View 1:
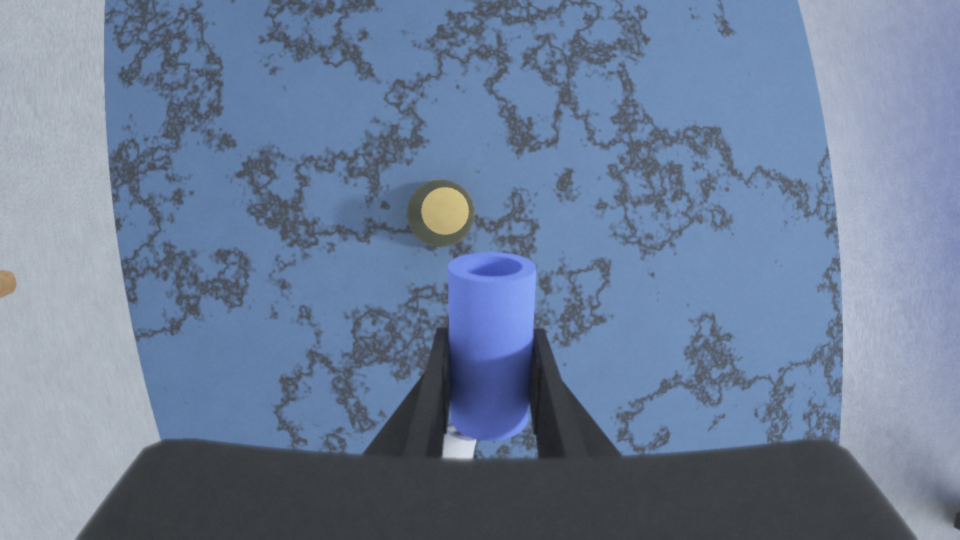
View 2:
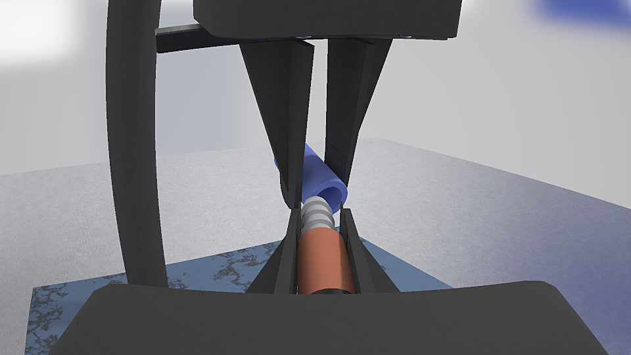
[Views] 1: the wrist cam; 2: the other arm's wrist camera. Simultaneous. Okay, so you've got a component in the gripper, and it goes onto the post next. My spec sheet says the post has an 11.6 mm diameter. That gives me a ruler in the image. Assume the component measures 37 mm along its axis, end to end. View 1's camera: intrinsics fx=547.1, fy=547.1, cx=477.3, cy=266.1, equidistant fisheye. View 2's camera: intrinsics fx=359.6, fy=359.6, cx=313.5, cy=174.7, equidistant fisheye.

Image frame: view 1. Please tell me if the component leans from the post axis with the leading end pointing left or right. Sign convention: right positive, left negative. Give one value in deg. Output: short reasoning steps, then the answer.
Leading end at (489, 418)
30 mm back along its center line: (491, 296)
If it were straight, that would be at (543, 298)
The difference has a component of 47.3 px left
At about 4.79 px/mm, that's 47.3 / 4.79 = 9.9 mm
Its back end leans asin(9.9 / 30) = 19° that way, so its leading end points right
Final answer: +19

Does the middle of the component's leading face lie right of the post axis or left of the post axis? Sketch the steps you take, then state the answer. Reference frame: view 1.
Leading end at (489, 418), post at (458, 430)
Gap along the axis ≈ 5.5 mm
Pushed straight on, it lands at (479, 438)
Its miss has a component of 22.7 px right
Scale that way ≈ 4.37 px/mm
Offset = 22.7 / 4.37 = 5.2 mm
Final answer: Right

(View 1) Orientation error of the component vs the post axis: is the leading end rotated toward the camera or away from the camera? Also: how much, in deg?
Away, 17 degrees
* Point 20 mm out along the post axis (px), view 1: (492, 353)
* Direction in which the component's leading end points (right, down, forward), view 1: [-0.01, 0.94, 0.34]
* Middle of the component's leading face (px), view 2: (328, 200)
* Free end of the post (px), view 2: (315, 207)
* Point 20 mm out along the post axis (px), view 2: (312, 186)
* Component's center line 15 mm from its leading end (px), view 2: (311, 179)
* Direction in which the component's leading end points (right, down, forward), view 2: [0.43, 0.51, -0.75]
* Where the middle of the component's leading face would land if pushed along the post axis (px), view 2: (329, 206)
